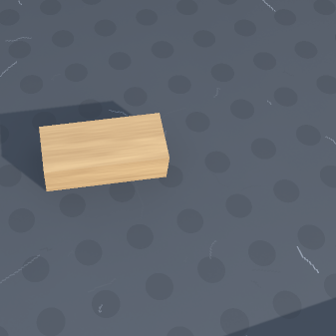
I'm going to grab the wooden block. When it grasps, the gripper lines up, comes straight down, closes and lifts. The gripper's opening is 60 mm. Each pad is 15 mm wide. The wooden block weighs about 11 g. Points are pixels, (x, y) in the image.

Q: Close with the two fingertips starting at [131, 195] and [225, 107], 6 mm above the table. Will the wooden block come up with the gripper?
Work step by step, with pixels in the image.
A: Way in: clear.
The fingers overlap it by 10 mm from their tips.
They only catch its edge, so the first finger pushes it aside.
Answer: No
